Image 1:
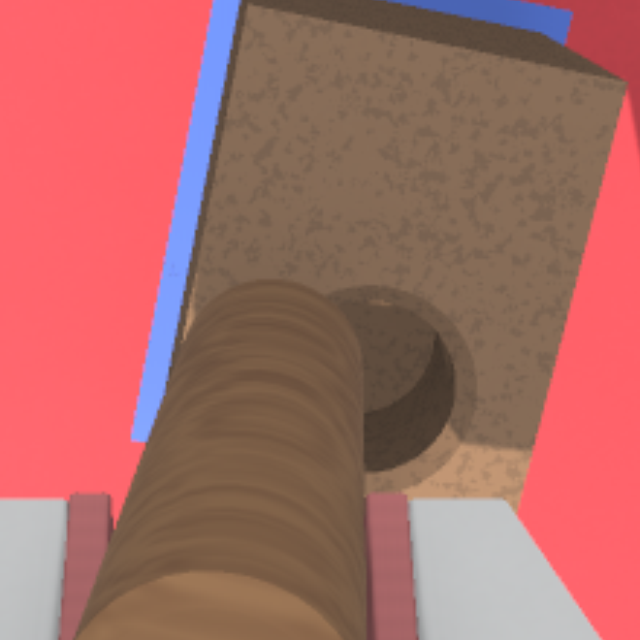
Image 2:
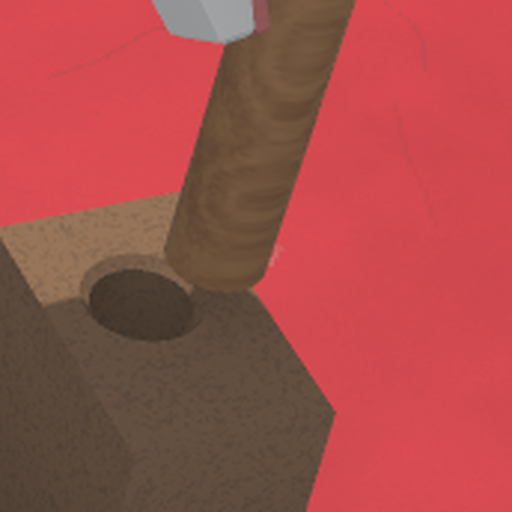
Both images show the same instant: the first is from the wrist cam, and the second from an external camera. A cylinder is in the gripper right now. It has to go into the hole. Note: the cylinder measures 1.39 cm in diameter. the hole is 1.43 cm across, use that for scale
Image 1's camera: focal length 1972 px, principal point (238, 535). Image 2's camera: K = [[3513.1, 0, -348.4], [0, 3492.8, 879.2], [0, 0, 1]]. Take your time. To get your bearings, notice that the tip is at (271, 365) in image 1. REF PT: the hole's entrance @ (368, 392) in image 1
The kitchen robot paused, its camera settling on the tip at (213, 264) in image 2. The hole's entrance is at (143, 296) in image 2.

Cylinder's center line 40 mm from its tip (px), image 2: (290, 20)
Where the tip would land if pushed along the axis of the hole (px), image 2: (205, 295)
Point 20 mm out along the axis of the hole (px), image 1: (386, 466)
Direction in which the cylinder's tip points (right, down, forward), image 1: [0.06, -0.32, 0.95]
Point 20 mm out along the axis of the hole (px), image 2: (170, 182)

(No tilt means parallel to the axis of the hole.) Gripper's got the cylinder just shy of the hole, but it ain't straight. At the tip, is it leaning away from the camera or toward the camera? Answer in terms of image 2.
Toward

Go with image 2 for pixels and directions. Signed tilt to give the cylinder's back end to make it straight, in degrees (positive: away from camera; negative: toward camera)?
-2.0°
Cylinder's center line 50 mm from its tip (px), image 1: (233, 590)

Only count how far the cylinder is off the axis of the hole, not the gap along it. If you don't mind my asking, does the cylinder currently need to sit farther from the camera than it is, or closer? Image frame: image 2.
closer

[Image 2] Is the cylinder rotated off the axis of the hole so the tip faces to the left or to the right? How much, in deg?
Left, 2.6 degrees

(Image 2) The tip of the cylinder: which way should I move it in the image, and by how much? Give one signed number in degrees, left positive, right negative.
-2.6°
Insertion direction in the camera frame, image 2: [-0.07, 0.62, 0.79]
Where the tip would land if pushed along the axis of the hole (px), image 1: (270, 348)
